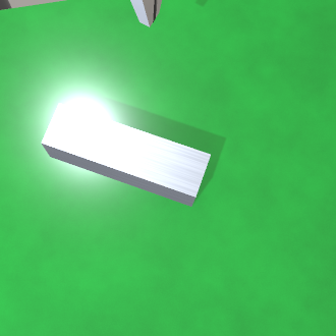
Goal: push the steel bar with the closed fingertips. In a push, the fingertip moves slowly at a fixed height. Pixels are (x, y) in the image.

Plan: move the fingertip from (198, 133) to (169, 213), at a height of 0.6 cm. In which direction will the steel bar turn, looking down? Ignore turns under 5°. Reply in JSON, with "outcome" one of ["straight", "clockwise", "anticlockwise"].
{"outcome": "clockwise"}
